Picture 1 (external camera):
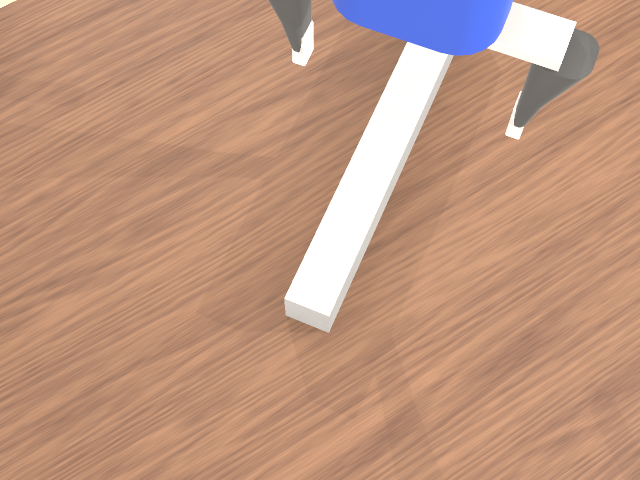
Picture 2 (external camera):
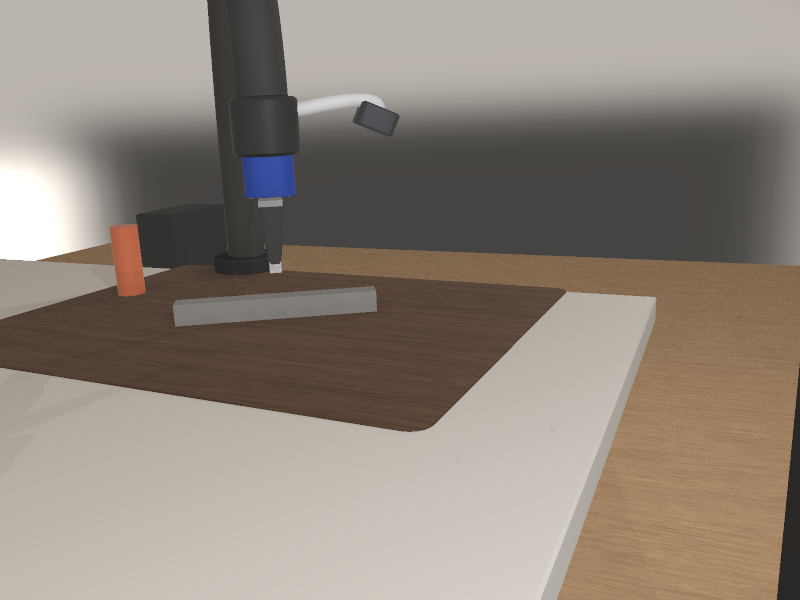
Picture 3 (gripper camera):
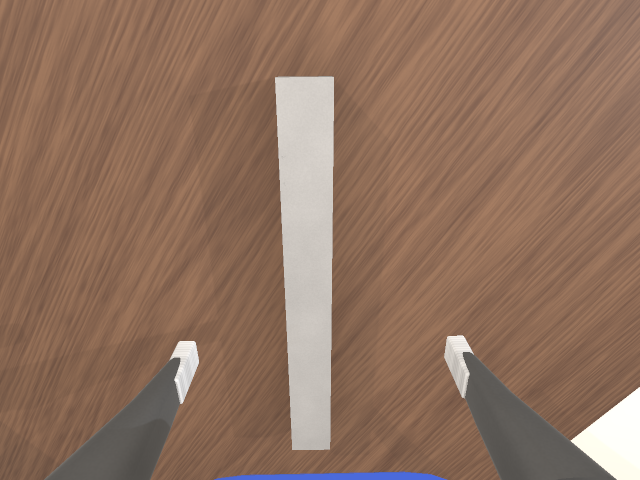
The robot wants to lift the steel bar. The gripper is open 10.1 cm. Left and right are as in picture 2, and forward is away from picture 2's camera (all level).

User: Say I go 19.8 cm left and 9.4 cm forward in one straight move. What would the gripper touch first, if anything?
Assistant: The plastic cylinder
